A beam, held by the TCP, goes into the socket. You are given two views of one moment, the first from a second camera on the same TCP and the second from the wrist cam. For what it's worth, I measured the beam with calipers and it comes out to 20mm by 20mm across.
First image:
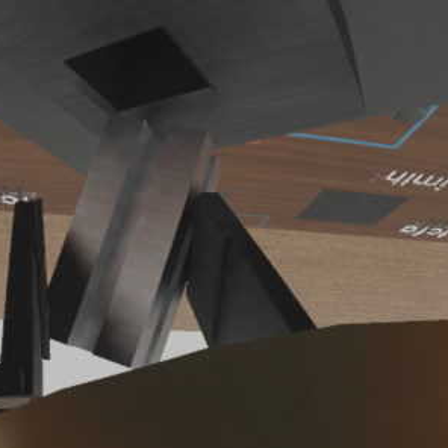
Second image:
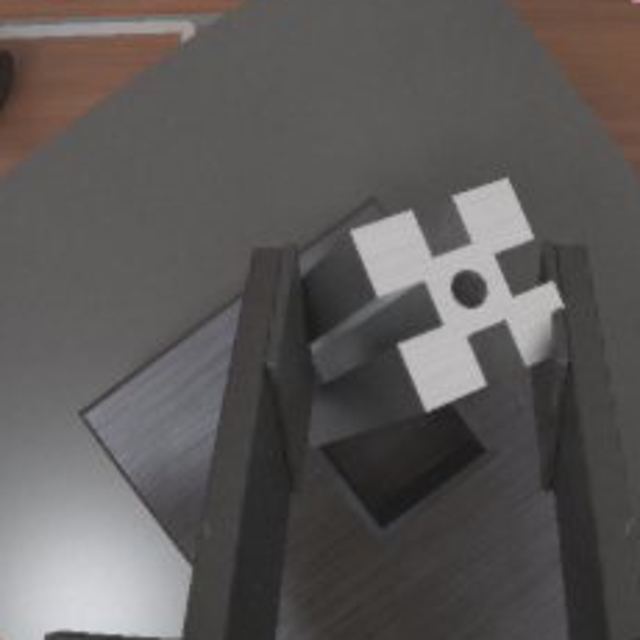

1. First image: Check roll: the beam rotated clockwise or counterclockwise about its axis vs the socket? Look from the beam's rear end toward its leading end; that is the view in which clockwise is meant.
Clockwise
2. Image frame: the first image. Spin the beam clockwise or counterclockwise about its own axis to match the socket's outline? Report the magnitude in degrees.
Counterclockwise, 15°
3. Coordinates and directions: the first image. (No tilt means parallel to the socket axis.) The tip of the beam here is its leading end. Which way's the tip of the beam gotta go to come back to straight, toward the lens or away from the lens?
Away
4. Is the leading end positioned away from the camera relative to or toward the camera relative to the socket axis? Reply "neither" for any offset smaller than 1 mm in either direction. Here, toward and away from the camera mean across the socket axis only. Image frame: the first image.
Away
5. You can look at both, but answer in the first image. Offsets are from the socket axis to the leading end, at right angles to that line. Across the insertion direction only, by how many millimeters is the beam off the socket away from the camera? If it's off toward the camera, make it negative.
+13.6 mm
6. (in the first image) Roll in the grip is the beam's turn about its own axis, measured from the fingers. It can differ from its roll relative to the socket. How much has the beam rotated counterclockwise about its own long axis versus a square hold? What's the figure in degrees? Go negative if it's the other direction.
24
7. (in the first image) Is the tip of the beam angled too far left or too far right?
Too far right
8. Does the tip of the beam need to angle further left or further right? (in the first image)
Further left
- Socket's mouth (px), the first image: [138, 79]
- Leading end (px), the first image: [168, 142]
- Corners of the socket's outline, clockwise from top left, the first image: [61, 67], [161, 32], [210, 93], [119, 117]
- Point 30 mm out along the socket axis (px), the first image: [134, 227]
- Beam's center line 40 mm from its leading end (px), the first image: [106, 329]
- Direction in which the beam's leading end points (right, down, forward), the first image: [0.33, -0.94, 0.12]
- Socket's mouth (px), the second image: [395, 439]
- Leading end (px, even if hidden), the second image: [344, 360]
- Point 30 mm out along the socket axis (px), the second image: [415, 465]
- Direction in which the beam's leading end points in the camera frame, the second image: [-0.39, 0.27, 0.88]
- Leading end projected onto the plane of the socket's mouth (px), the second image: [343, 359]
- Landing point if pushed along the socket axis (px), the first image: [168, 116]
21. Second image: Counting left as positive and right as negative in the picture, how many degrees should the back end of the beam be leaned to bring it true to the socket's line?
15°
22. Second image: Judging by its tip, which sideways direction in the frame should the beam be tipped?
Right
